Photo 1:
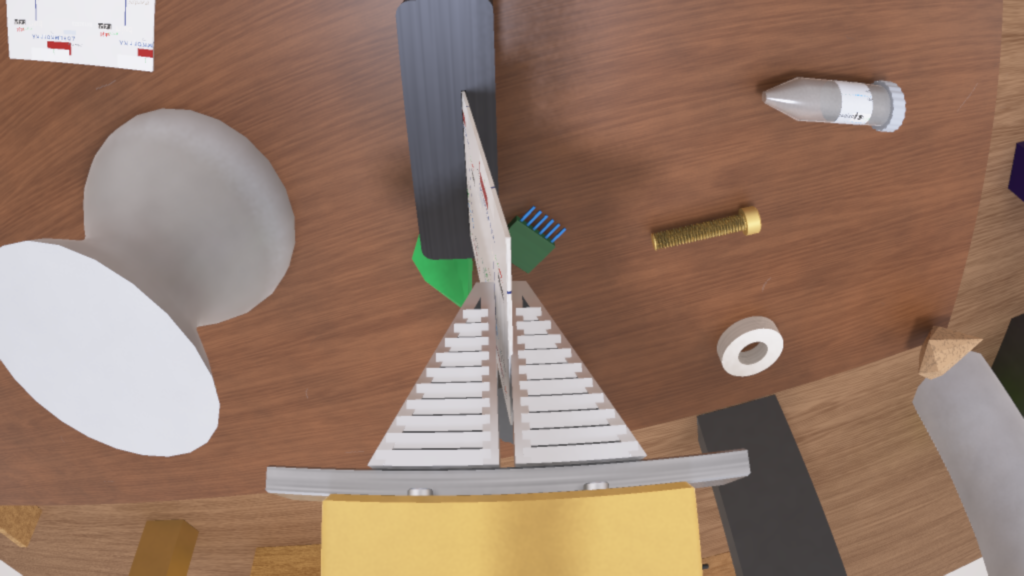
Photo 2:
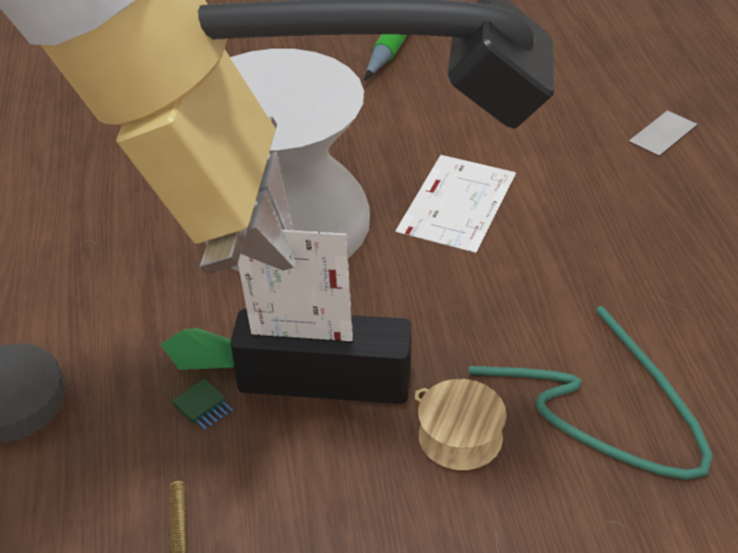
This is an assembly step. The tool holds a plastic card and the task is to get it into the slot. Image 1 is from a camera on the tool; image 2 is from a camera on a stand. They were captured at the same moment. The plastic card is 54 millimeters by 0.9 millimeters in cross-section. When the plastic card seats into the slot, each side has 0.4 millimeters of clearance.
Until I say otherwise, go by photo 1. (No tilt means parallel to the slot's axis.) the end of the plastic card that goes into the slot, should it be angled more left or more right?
right
